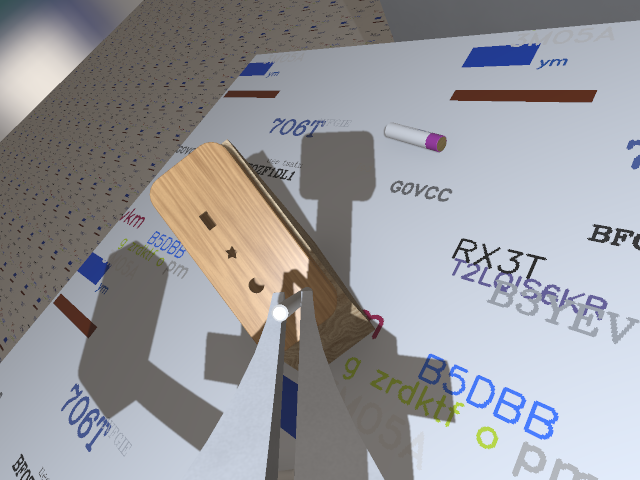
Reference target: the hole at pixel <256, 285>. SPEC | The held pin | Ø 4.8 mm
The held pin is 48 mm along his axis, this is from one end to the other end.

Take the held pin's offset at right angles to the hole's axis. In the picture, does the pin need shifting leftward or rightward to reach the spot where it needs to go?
It needs shifting leftward.
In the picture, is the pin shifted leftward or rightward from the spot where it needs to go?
It's shifted rightward.
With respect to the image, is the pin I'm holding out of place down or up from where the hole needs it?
down
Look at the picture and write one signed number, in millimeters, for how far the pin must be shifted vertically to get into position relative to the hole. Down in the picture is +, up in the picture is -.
-2 mm
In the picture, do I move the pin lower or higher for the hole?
Move it higher in the picture.
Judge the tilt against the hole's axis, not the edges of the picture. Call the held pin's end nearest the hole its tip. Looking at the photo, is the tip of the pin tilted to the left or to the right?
To the right.
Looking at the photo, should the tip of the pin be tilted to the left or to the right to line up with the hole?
To the left.
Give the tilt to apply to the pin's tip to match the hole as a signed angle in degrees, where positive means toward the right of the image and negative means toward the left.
-5°
